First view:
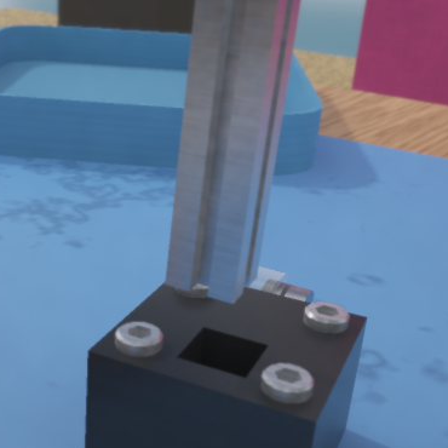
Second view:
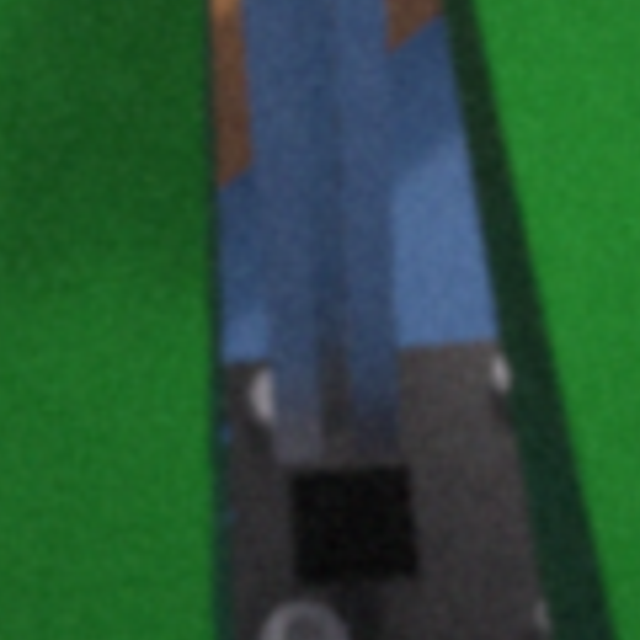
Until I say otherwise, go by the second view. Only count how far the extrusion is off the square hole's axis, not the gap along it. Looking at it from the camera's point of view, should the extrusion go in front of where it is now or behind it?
front
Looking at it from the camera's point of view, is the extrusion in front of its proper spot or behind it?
behind
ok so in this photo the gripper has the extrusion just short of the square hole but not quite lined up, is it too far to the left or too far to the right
too far to the left
